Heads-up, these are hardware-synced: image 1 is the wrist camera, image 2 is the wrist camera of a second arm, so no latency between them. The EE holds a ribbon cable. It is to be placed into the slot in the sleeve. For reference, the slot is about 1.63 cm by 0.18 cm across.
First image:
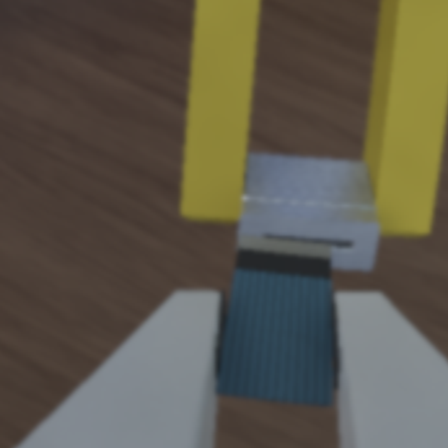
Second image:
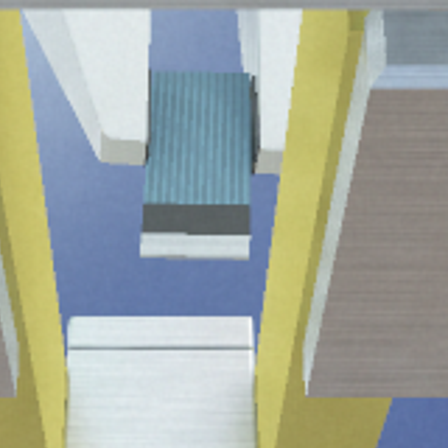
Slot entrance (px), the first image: (307, 242)
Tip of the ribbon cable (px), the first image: (285, 241)
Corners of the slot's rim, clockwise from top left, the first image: (262, 235), (353, 241), (352, 249), (262, 243)
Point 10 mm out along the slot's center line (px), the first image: (309, 274)
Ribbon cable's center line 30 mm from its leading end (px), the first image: (276, 357)
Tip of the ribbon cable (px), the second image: (194, 257)
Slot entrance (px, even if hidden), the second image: (160, 341)
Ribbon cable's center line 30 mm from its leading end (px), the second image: (200, 111)
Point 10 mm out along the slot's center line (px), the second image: (160, 287)
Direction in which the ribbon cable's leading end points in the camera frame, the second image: [-0.04, 0.81, -0.58]
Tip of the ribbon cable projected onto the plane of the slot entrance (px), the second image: (195, 311)
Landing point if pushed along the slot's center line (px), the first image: (285, 210)

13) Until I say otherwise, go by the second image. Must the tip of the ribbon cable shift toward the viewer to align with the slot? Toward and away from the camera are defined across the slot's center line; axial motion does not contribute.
No

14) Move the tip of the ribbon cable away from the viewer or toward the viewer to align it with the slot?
Away

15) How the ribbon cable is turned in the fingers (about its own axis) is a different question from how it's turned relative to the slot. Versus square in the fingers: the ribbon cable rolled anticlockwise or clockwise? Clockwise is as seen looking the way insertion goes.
Clockwise

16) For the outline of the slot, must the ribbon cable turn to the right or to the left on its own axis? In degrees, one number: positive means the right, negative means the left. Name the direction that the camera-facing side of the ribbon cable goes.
0.9

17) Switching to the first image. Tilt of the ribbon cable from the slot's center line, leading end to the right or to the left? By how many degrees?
Right, 2.4 degrees
